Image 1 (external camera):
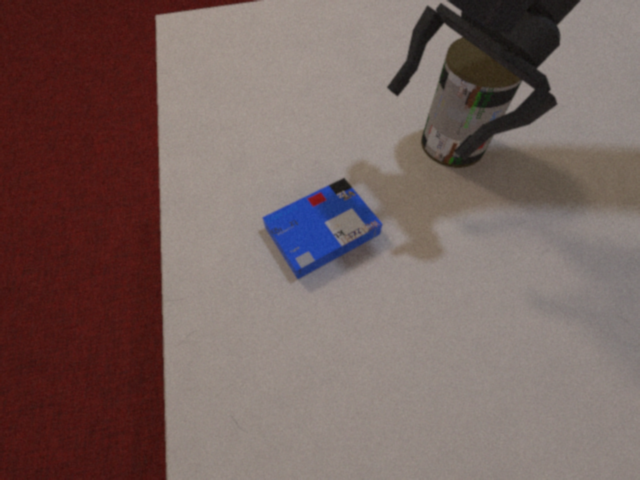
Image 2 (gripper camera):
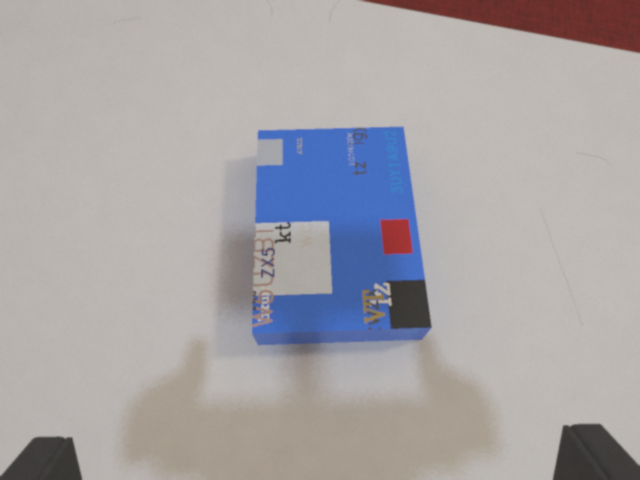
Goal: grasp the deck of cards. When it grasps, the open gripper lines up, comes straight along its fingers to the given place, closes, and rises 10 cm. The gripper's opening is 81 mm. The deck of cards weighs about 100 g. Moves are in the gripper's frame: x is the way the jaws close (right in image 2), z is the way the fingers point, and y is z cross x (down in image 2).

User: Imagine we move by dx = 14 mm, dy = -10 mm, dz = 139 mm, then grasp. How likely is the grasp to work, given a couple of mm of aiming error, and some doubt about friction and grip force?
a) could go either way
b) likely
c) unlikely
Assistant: a

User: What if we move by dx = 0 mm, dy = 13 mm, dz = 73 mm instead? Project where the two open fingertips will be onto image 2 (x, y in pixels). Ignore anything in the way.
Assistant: (192, 320) and (440, 315)

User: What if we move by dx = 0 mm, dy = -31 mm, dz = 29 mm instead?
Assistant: (118, 238) and (509, 230)
